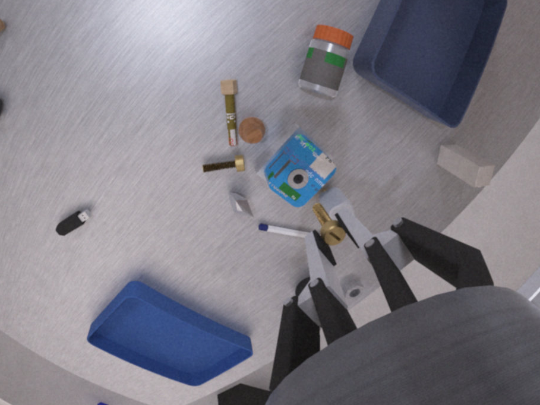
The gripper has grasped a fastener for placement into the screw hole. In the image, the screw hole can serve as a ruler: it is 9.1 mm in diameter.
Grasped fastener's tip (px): [317, 207]
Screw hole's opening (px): [298, 179]
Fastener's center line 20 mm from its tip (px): [326, 221]
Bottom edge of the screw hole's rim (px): [298, 183]
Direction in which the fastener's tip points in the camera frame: [-0.18, -0.38, 0.91]
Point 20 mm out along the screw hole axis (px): [304, 189]
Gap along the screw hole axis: 41.9 mm
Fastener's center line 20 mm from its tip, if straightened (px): [326, 222]
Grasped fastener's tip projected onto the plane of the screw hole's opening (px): [302, 182]

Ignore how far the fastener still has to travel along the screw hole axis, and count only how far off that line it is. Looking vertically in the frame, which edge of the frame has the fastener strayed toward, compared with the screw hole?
The bottom edge

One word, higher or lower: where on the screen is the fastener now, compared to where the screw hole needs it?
lower
